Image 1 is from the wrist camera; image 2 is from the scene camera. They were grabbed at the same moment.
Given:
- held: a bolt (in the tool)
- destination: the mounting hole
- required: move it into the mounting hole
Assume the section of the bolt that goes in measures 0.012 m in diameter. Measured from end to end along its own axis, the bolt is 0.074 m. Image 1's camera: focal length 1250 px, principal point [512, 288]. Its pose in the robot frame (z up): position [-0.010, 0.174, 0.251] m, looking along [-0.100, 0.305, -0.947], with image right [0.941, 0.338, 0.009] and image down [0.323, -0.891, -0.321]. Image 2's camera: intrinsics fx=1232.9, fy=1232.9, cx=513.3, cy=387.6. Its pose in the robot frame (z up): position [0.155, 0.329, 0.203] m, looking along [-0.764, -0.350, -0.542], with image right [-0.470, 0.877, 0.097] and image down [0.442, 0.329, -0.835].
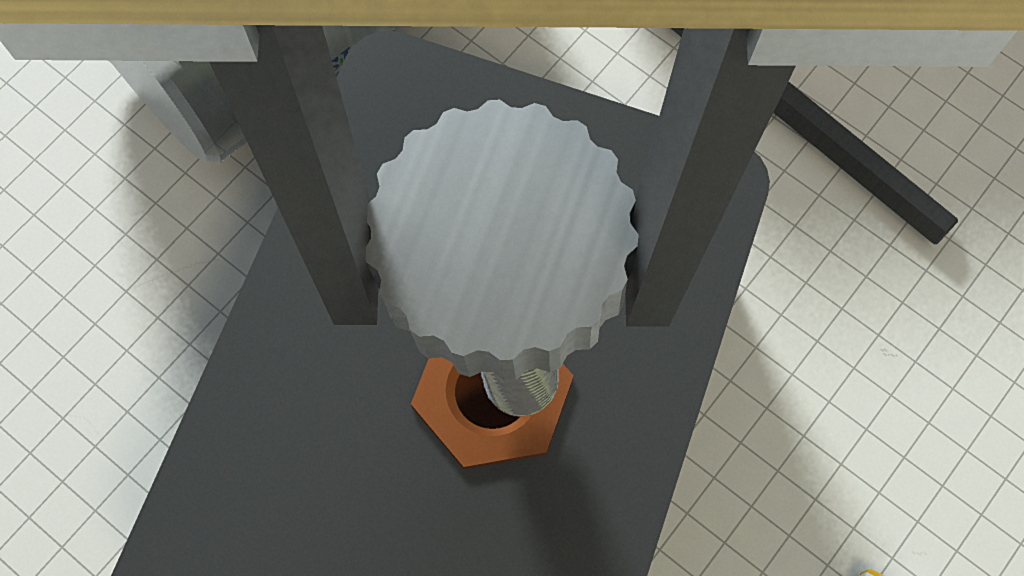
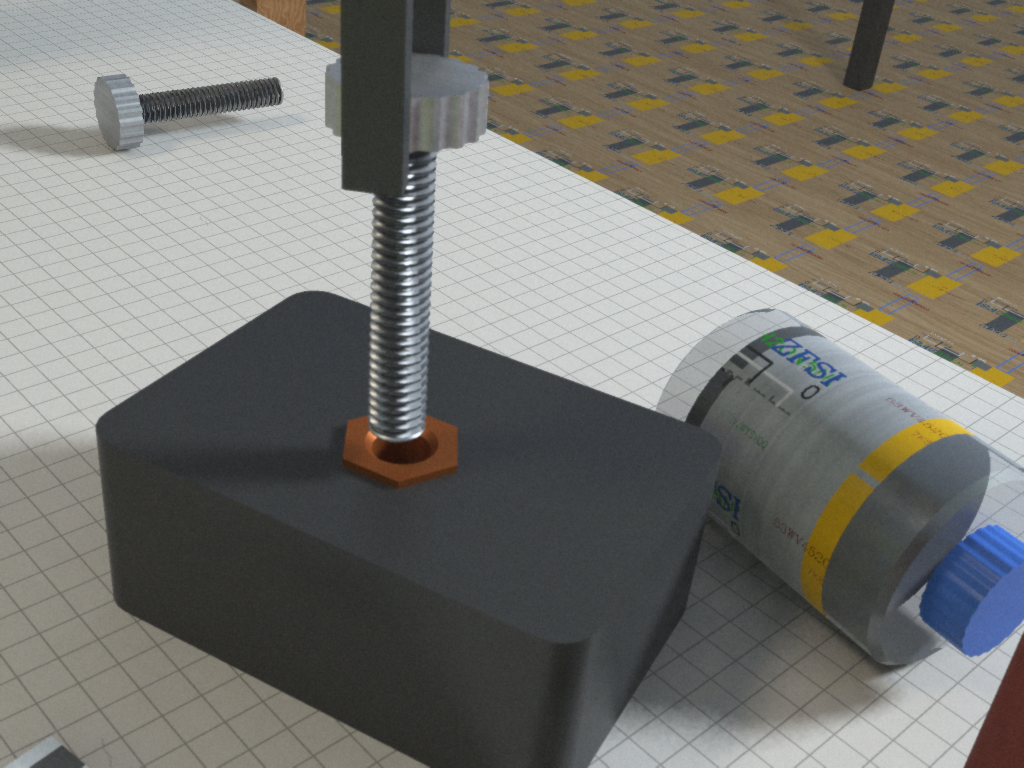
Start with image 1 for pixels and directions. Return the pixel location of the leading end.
[521, 381]
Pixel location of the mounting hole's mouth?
[492, 389]
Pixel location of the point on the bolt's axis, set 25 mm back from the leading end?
[516, 342]
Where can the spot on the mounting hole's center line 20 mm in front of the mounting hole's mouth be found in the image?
[491, 357]
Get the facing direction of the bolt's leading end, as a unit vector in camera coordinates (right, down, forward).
[0.04, 0.29, 0.96]
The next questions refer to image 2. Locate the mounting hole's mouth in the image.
[401, 442]
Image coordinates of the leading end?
[396, 428]
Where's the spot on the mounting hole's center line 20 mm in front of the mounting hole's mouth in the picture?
[406, 362]
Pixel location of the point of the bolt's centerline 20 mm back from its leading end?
[399, 342]
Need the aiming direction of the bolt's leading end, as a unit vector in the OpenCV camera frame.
[-0.07, 0.86, 0.50]
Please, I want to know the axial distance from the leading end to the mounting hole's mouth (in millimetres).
6.8
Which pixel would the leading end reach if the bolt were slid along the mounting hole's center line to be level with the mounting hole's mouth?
[395, 454]
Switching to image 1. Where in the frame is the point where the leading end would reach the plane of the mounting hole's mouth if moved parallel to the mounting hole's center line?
[520, 391]
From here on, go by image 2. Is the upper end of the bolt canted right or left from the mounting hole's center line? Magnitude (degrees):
1.2° left
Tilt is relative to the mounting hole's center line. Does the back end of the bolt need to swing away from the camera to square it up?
No
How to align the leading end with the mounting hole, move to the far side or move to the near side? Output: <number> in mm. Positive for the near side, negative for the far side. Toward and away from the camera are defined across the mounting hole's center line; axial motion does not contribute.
-4.5
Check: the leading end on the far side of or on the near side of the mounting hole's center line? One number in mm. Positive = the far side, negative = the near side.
-4.5
